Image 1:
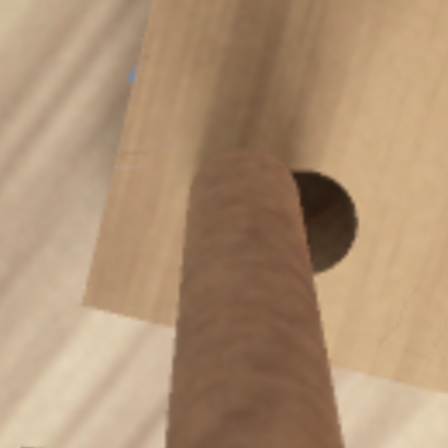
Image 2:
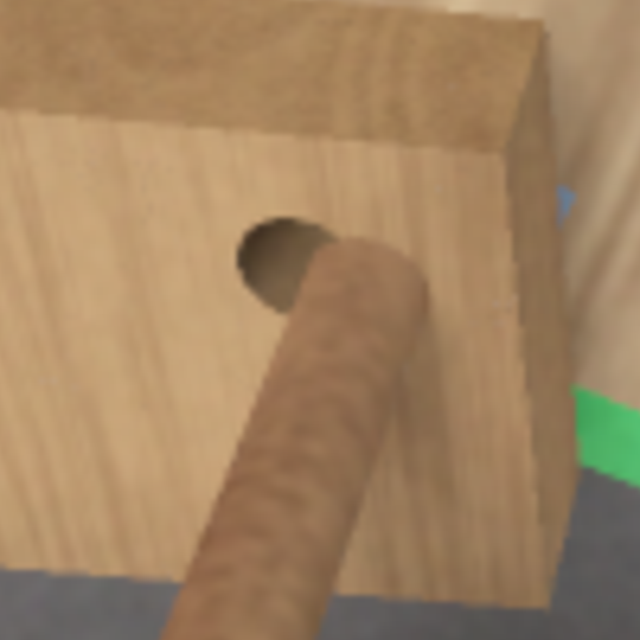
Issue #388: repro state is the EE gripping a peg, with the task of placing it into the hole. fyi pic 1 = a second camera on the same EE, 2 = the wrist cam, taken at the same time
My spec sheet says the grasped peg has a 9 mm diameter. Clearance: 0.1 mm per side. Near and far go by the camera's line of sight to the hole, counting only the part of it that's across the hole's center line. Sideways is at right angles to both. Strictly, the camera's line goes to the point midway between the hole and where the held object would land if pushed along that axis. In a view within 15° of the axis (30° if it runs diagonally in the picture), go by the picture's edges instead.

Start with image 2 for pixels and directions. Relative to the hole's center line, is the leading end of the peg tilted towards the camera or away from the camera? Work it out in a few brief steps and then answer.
If it were straight, the peg would be seen about 39° from end-on
It's seen about 41° from end-on
Its back end leans 41 - 39 = 2° away from the camera, so its leading end points towards the camera
Answer: towards
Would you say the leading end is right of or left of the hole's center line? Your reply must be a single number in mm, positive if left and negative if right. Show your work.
Leading end at [369, 287], hole at [300, 271]
Gap along the axis ≈ 0.3 mm
Pushed straight in, it lands at [370, 285]
Its miss has a component of 70.6 px right
Scale that way ≈ 14.27 px/mm
Offset = 70.6 / 14.27 = 4.9 mm
Answer: -4.9
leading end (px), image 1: [243, 202]
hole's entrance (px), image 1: [301, 223]
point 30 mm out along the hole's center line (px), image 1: [313, 386]
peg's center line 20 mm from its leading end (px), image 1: [247, 289]
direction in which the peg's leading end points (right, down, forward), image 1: [-0.01, -0.29, 0.96]
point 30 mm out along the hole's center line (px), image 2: [197, 540]
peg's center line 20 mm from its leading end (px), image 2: [303, 466]
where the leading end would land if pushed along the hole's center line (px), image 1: [243, 200]
